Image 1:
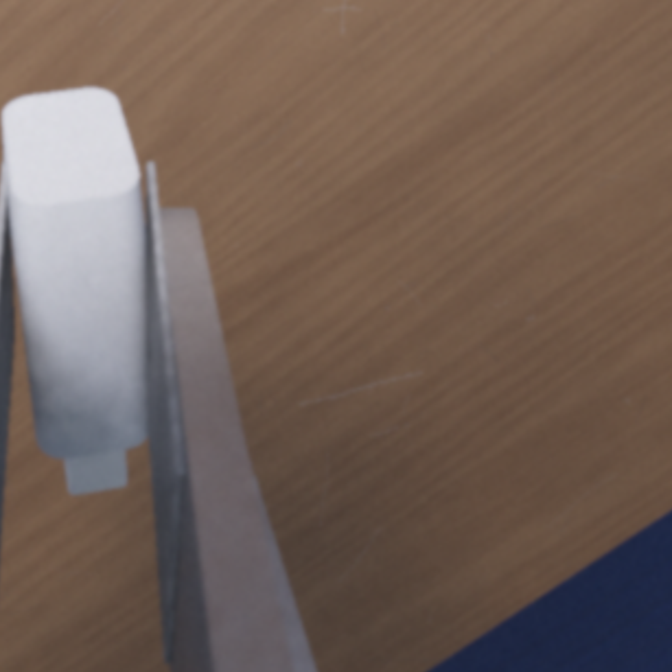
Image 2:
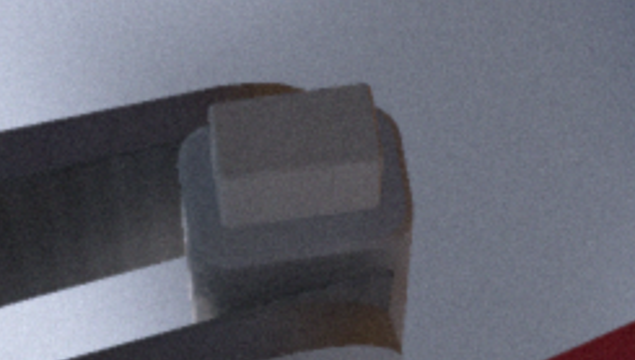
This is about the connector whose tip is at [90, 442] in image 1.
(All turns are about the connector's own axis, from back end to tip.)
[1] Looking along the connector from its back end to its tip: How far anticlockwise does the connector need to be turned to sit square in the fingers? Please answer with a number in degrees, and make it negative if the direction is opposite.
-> -8.2
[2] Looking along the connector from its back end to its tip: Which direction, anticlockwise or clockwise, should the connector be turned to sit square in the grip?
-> Clockwise
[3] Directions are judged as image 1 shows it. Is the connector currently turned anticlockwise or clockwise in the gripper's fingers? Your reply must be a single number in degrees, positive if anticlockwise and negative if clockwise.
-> 8.2
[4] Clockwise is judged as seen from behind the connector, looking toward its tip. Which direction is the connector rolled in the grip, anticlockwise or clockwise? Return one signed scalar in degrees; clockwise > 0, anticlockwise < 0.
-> -8.2
